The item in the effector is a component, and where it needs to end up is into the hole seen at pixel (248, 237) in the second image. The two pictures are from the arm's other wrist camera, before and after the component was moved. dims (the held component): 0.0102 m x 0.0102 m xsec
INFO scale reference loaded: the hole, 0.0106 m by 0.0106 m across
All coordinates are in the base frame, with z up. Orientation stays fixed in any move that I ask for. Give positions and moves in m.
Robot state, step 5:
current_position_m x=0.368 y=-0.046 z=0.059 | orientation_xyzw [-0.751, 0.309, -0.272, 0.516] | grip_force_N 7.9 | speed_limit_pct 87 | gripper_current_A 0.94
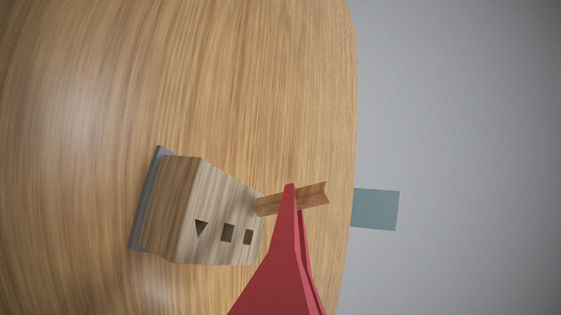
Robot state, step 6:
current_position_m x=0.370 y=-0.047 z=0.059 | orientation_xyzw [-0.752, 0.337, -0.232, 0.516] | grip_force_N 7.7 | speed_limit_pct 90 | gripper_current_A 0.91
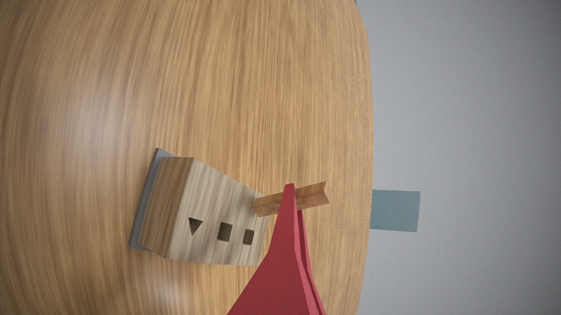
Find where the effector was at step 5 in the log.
x=0.368 y=-0.046 z=0.059
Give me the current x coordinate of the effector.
0.370 m
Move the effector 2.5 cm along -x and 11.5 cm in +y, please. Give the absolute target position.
x=0.345 y=0.068 z=0.059
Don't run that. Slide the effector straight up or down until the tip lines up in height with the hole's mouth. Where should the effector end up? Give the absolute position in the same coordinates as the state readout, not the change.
x=0.370 y=-0.047 z=0.056
